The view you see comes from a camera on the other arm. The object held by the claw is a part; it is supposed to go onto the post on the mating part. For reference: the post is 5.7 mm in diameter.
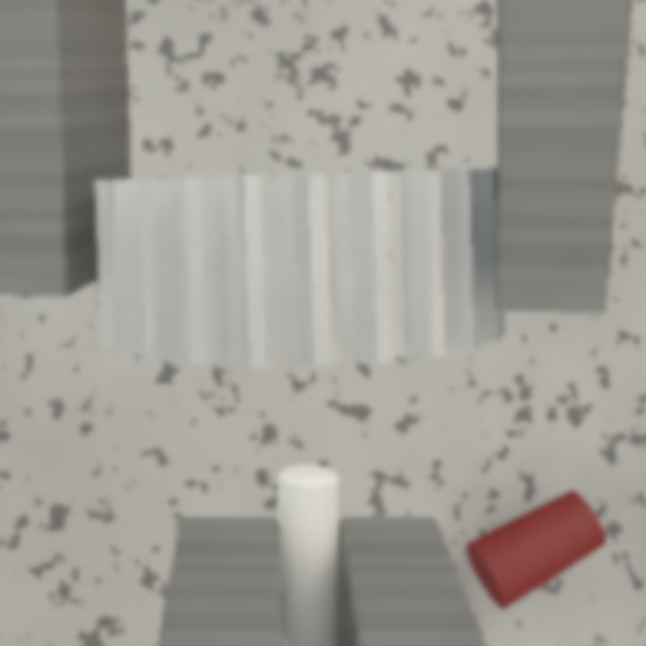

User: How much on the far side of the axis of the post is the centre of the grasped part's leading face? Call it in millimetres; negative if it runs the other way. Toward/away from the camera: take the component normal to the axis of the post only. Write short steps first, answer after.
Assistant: Leading end at (300, 334), post at (308, 472)
Gap along the axis ≈ 11.5 mm
Pushed straight on, it lands at (299, 444)
Its miss has a component of 27.5 px away from the camera
Scale that way ≈ 2.5 px/mm
Offset = 27.5 / 2.5 = 11.0 mm
=> 11.0

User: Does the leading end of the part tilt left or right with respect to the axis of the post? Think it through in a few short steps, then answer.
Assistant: Leading end at (300, 334)
10 mm back along its center line: (297, 238)
If it were straight, that would be at (300, 238)
The difference has a component of 3.1 px left
At about 9.66 px/mm, that's 3.1 / 9.66 = 0.3 mm
Its back end leans asin(0.3 / 10) = 2° that way, so its leading end points right
=> Right

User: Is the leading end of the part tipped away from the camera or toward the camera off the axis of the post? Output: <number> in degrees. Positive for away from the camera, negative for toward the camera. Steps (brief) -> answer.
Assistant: If it were straight, the part would be seen about 82° from end-on
It's seen about 82° from end-on
Its back end leans 82 - 82 = 0°
=> 0

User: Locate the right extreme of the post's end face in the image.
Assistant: (334, 472)

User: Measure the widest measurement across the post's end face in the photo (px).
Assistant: 50 px

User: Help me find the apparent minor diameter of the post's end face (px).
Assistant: 13 px

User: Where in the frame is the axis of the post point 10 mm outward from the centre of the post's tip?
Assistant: (309, 367)

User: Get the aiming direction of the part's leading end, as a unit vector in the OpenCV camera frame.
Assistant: [0.03, 1.00, 0.02]

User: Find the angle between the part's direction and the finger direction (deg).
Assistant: 5°
